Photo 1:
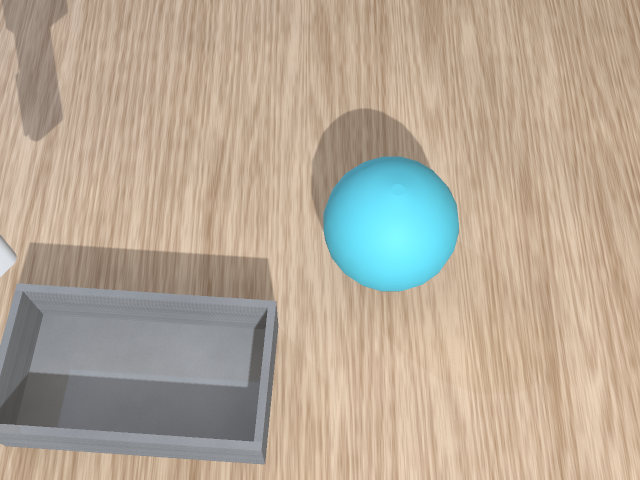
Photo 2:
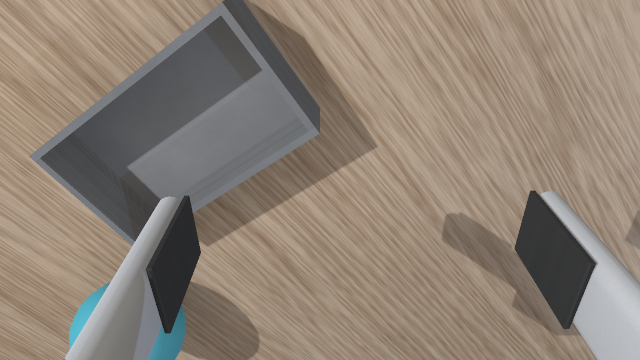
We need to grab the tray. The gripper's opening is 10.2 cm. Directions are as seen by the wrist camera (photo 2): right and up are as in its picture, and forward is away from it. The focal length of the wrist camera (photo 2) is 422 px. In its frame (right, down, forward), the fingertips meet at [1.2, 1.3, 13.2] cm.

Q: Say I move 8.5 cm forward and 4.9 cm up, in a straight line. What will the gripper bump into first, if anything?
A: Nothing
